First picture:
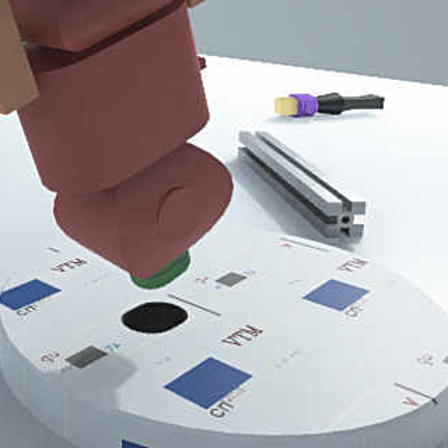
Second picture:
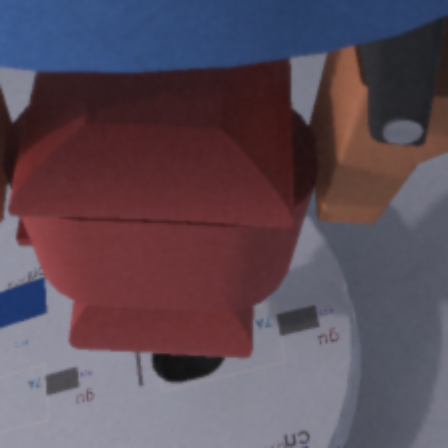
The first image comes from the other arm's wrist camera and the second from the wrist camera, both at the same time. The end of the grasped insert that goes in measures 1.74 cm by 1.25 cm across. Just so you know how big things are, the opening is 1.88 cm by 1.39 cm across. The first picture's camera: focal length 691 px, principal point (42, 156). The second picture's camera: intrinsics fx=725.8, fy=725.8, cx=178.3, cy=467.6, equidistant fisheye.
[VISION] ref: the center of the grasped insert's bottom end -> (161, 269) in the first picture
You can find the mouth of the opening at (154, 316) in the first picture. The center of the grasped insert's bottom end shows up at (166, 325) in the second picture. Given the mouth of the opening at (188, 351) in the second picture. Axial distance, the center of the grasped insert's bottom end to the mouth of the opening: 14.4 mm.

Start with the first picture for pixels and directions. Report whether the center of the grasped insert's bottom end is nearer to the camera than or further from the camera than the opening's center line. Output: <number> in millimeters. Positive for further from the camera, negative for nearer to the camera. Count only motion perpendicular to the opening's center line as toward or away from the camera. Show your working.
The first picture: tip at (161, 269), opening at (154, 316)
The second picture: tip at (166, 325), opening at (188, 351)
Let g be the gap along the axis, d the offset away from the first picture's camera, and s the offset to the right in the first picture
s ≈ 1.4 mm
In the first picture it looks 12.3 mm out along the axis: 0.89 g + 0.46 d = 12.3
In the second picture it looks -0.9 mm across the axis (down is positive): 1.0 d + 0.06 s = -0.9
Solving: g = 14.3 mm, d = -1.0 mm
=> -1.0

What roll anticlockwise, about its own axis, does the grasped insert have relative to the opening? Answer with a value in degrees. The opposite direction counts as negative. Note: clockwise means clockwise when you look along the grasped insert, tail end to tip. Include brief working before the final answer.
Across its tip, its midline runs from (138, 286) to (183, 253)
Matched to the opening, that would run from (142, 288) to (178, 252)
So it's rolled about 11° clockwise
=> -11

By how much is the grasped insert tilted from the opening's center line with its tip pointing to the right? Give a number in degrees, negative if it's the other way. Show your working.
Tip at (161, 269)
50 mm back along its center line: (114, 102)
If it were straight, that would be at (165, 82)
The difference has a component of 49.8 px to the left
At about 4.19 px/mm, that's 49.8 / 4.19 = 11.9 mm
Its tail end leans asin(11.9 / 50) = 14° that way, so its tip points to the right
=> 14

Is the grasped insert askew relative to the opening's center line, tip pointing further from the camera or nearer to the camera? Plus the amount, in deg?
further, 15°

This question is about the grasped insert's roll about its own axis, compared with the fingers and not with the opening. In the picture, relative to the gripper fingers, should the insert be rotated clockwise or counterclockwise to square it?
It should be rotated counterclockwise.

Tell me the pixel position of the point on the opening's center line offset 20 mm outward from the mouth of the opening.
(156, 248)

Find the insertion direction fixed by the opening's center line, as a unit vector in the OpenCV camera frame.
[0.02, 0.97, 0.25]

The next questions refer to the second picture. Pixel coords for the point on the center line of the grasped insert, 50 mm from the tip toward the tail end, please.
(162, 211)

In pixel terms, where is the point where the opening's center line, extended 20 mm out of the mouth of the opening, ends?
(159, 322)

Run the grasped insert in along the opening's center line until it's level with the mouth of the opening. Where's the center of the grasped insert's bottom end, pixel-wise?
(187, 345)

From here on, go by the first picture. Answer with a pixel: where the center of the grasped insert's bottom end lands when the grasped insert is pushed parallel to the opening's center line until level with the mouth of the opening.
(159, 319)
